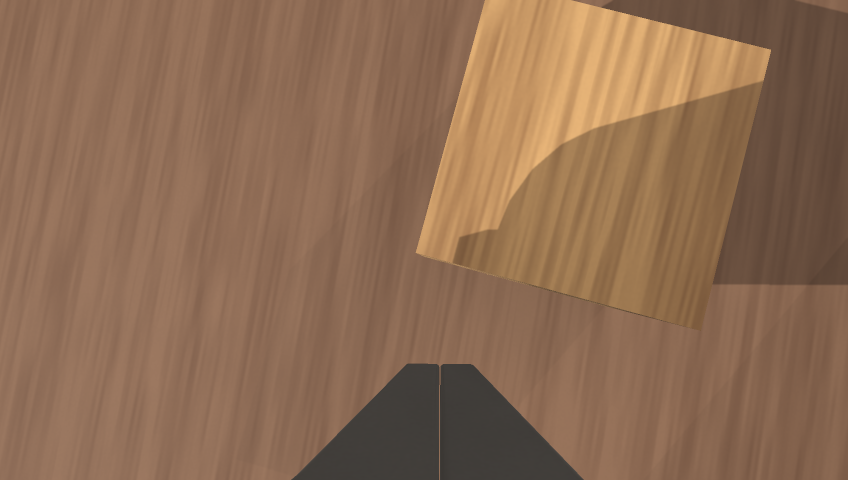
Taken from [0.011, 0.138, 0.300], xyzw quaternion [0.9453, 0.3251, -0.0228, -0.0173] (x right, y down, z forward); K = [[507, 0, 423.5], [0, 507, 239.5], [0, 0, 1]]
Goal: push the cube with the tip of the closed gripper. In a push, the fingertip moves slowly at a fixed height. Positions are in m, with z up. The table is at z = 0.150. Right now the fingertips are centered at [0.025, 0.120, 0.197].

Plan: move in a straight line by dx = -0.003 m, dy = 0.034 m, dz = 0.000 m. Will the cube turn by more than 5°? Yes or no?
No

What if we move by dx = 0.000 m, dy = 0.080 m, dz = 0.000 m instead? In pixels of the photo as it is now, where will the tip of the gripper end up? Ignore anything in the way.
[682, 63]

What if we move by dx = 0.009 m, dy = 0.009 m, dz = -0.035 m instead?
[486, 343]

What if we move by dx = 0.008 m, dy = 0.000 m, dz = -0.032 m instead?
[463, 367]

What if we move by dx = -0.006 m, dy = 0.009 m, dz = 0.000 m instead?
[444, 319]

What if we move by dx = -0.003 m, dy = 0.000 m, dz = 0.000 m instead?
[426, 366]

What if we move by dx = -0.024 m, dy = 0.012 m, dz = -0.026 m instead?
[393, 256]
